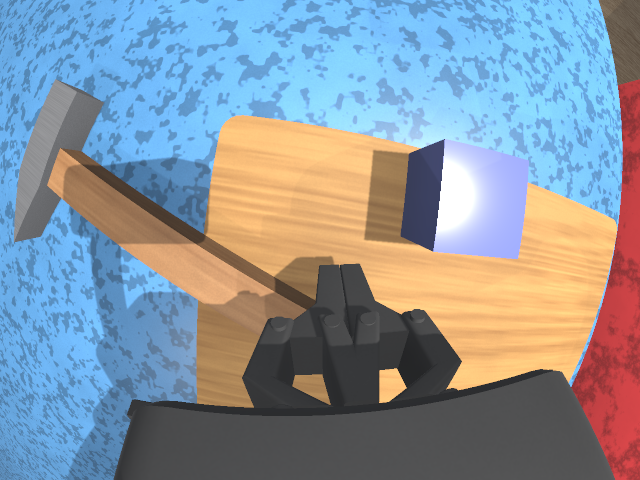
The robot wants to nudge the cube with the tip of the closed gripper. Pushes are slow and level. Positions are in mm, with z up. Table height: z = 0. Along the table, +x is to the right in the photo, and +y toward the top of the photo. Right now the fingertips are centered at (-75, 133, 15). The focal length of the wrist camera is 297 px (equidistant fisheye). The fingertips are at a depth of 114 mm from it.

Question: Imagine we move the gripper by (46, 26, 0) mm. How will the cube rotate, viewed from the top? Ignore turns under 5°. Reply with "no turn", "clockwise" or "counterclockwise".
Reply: counterclockwise

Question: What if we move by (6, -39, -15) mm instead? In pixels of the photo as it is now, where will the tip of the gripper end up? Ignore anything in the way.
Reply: (347, 351)

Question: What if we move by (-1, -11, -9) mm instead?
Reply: (333, 303)

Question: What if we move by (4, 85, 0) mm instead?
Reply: (350, 68)

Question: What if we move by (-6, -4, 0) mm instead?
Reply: (324, 293)
